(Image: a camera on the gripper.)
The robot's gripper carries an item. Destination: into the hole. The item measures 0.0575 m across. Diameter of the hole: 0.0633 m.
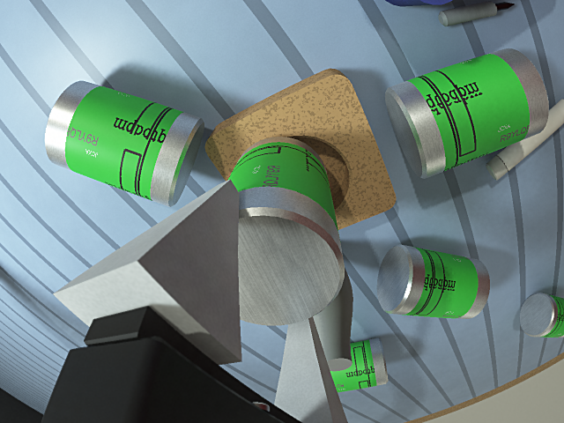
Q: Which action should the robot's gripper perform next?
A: Swing the item's back end 6 deg farther from the camera, pivoting on its leading end. Move the item 12.6 mm right and 5.5 mm farther from the camera. Then push it straight in.
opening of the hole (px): (300, 184)
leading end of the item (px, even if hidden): (280, 180)
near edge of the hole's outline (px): (301, 138)
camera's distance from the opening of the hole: 19.7 cm
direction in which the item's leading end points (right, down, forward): [0.04, -0.50, 0.87]
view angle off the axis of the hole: 30 deg
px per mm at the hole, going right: 1.6
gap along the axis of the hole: 4.6 mm
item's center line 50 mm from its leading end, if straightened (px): (277, 232)
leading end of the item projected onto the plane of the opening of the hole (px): (280, 177)
